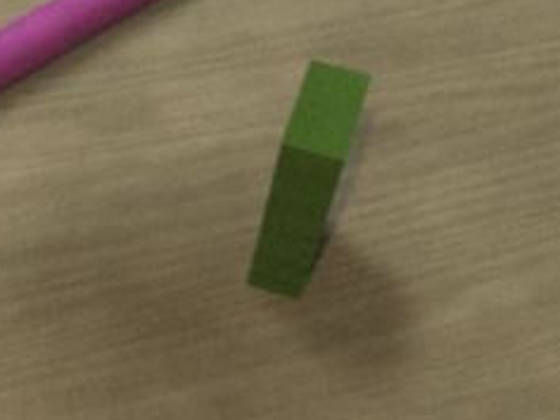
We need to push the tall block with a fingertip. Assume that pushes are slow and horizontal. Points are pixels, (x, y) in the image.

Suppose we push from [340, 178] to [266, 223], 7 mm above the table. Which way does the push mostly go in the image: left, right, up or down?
left

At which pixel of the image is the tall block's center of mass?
[304, 187]

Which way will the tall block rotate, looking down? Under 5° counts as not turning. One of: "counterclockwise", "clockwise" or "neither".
counterclockwise
